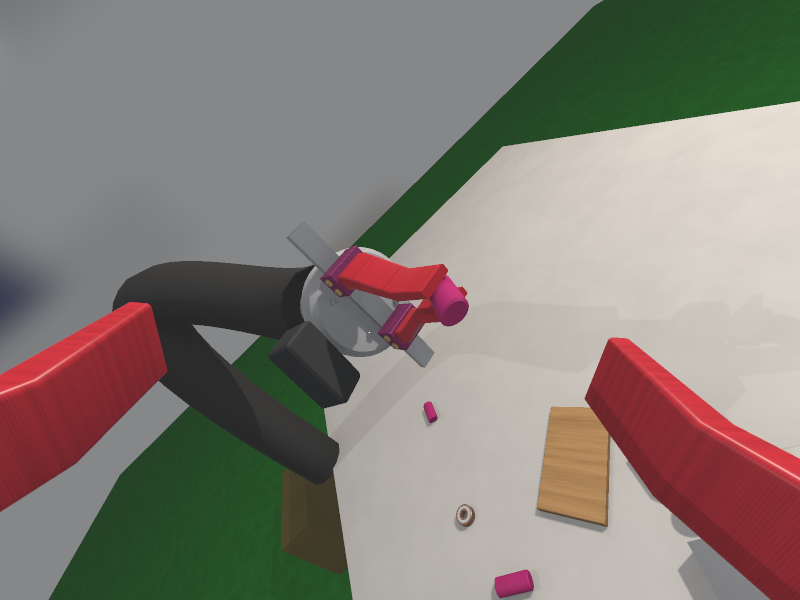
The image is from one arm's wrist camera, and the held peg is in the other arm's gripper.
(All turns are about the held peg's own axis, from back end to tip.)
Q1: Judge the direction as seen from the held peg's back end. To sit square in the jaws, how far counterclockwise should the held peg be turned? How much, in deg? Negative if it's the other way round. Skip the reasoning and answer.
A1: 10.6
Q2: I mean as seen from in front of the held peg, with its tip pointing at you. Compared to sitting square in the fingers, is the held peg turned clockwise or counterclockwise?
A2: counterclockwise
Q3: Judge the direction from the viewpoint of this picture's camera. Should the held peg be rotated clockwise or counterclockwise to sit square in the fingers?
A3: clockwise
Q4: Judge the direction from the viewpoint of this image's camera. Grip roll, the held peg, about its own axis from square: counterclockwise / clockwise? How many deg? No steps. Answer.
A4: counterclockwise, 10.6°
